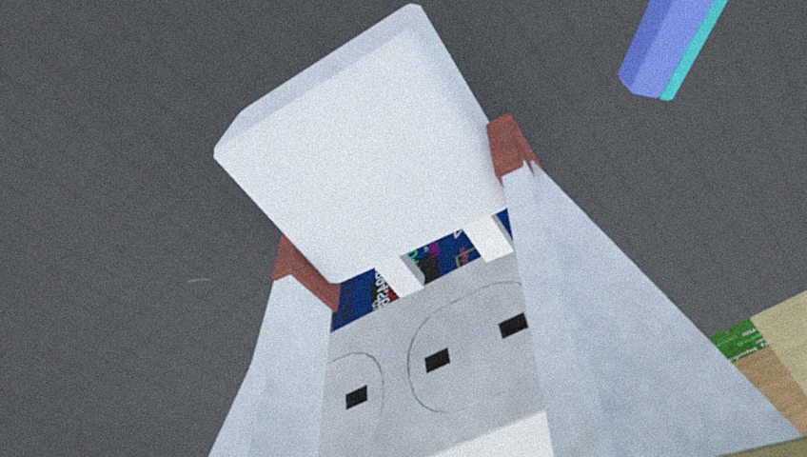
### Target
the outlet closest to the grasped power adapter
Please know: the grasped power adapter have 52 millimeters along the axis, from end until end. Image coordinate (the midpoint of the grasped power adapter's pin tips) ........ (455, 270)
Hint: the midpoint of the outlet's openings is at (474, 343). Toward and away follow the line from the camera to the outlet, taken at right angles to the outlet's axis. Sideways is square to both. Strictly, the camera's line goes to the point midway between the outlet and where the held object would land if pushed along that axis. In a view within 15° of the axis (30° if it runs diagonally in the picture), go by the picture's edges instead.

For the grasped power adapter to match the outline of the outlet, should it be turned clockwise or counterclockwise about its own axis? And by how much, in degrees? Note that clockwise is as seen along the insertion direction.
counterclockwise, 6.4°
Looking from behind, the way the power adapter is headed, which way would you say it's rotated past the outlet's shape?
Clockwise.
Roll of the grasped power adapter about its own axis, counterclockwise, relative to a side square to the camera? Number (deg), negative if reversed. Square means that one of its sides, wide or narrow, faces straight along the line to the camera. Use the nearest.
-23.5
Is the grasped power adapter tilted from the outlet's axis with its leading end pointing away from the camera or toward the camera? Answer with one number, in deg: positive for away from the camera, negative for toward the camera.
-7.6
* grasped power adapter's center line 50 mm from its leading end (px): (317, 86)
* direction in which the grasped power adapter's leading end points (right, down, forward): [0.54, 0.70, 0.47]
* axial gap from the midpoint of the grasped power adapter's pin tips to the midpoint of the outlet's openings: 0.0258 m
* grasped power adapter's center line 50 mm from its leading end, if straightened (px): (313, 104)
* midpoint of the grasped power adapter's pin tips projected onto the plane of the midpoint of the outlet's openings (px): (505, 329)
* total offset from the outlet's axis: 0.0088 m
